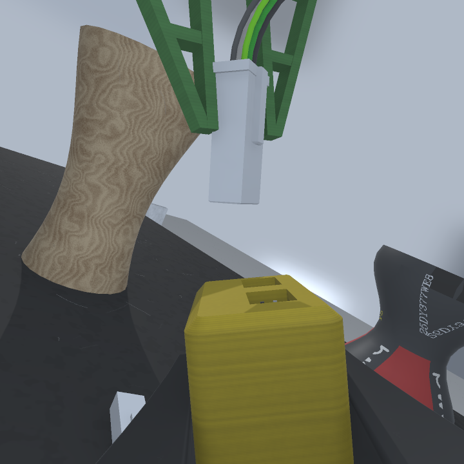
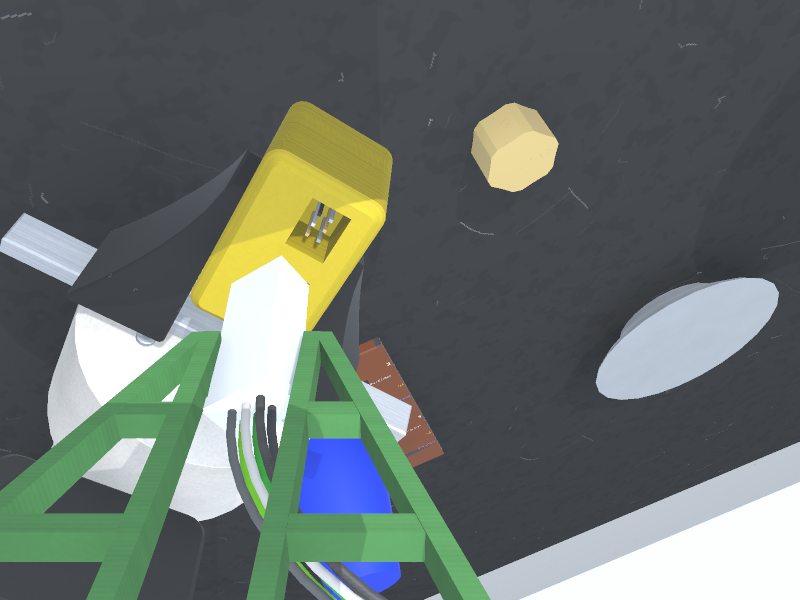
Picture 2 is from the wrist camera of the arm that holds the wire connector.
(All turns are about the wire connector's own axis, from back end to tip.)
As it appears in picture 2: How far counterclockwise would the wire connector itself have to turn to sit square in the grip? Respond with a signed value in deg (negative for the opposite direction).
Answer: -31.9
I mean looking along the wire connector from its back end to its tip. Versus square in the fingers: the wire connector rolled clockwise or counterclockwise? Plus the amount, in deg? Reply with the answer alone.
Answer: counterclockwise, 31.9 degrees
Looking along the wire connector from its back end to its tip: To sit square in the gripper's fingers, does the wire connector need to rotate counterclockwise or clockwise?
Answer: clockwise
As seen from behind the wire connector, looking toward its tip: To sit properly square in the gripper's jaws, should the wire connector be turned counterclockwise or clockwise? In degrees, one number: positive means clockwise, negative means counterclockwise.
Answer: +31.9
